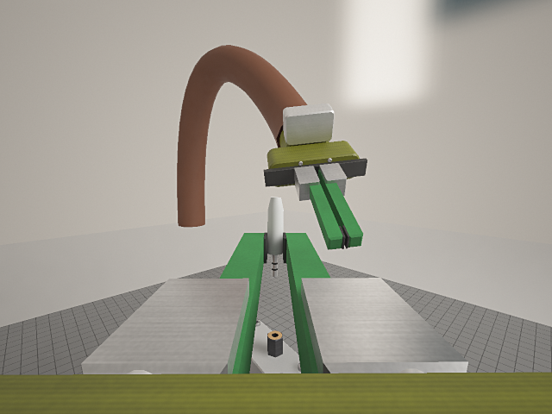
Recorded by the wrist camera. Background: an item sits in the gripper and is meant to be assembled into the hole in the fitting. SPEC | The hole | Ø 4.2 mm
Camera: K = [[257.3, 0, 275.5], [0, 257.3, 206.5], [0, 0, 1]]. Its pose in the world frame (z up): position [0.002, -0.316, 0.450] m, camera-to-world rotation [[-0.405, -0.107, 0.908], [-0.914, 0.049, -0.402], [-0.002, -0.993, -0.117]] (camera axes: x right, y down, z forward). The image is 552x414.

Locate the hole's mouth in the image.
(274, 335)
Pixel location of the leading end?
(274, 276)
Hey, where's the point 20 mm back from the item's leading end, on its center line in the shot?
(275, 242)
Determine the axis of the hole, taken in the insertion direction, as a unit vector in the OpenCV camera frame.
[0.00, 0.99, 0.12]
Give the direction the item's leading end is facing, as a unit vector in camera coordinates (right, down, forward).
[-0.02, 1.00, 0.08]
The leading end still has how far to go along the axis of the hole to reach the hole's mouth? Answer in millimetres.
38.2 mm
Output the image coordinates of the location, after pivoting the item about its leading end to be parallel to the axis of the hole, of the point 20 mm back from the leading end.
(274, 243)
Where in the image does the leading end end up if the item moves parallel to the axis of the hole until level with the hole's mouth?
(274, 338)
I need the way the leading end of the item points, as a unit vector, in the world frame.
[-0.03, 0.03, -1.00]
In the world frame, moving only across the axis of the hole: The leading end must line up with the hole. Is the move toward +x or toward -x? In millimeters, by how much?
2.7 mm +x
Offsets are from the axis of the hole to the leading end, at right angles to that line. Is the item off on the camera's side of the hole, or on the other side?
the camera's side
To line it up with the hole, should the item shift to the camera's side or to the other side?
the other side
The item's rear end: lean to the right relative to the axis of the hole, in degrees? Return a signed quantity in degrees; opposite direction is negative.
1
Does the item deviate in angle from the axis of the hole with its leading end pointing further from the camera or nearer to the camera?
nearer
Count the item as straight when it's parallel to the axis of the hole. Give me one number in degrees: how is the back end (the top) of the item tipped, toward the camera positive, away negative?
-2°
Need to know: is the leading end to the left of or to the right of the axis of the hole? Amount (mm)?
0.2 mm left
